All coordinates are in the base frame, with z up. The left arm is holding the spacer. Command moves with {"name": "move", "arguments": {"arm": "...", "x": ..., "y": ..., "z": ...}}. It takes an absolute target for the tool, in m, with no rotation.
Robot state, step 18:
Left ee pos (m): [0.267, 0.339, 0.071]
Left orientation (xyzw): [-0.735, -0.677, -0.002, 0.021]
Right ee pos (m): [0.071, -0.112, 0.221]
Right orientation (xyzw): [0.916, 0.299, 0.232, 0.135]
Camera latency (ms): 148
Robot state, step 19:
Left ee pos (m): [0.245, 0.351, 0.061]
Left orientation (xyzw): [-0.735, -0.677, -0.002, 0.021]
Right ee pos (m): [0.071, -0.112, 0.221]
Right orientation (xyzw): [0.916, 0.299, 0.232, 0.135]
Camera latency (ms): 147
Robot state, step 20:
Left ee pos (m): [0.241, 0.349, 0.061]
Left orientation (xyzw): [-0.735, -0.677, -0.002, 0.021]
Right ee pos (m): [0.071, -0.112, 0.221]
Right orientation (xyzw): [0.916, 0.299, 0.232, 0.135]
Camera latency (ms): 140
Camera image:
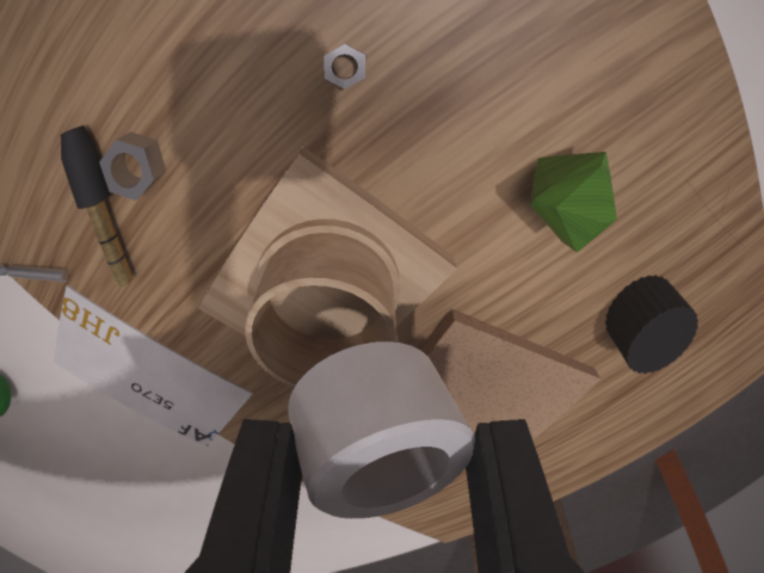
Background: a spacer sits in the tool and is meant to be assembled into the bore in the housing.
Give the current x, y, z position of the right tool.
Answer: [0.071, -0.112, 0.221]
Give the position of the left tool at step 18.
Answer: [0.267, 0.339, 0.071]
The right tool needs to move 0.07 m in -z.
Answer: {"name": "move", "arguments": {"arm": "right", "x": 0.071, "y": -0.112, "z": 0.151}}
